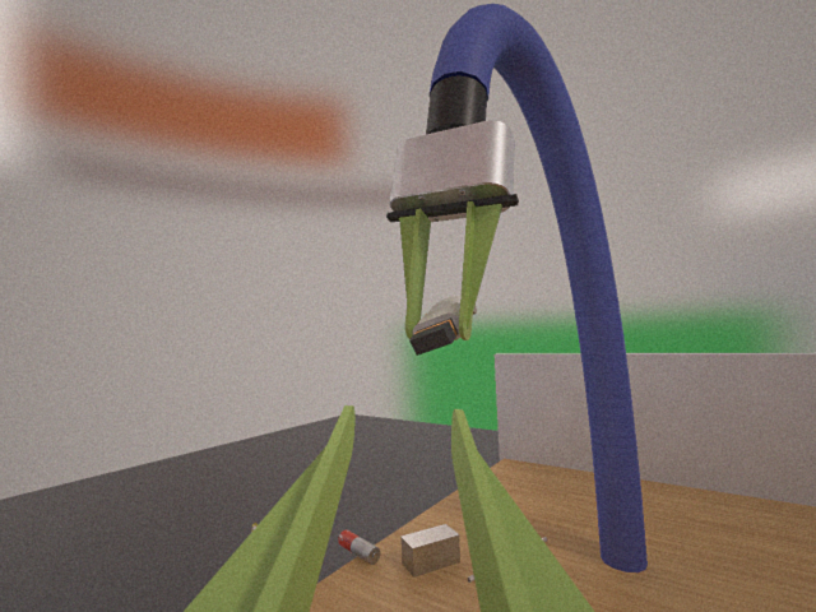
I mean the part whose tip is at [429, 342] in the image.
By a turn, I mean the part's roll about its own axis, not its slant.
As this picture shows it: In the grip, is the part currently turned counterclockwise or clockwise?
Counterclockwise
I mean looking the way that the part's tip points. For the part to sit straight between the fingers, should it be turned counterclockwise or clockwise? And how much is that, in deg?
Counterclockwise, 18 degrees
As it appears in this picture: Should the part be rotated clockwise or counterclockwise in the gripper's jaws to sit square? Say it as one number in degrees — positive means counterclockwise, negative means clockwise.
-18
